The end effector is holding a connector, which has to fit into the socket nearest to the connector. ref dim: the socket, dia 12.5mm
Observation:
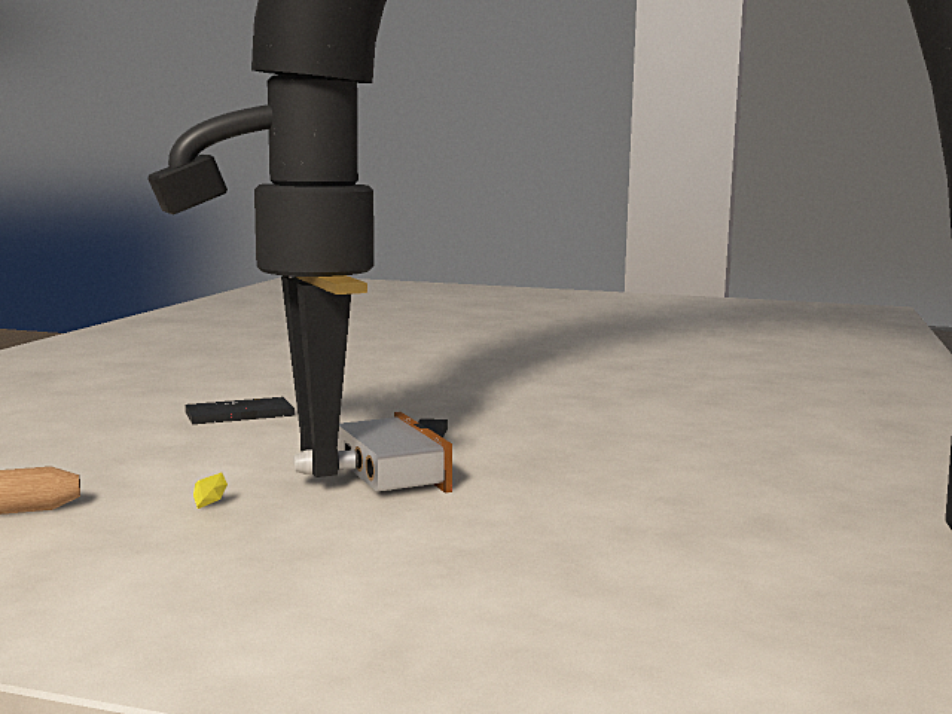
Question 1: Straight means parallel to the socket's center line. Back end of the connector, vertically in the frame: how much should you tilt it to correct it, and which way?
3.2°, down

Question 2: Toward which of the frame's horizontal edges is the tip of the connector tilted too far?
Toward the bottom edge

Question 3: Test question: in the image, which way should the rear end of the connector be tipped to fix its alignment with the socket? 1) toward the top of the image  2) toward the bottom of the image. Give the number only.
2

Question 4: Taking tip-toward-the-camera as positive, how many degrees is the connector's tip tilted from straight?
11.3 degrees

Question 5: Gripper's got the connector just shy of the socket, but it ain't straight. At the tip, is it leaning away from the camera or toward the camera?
Toward
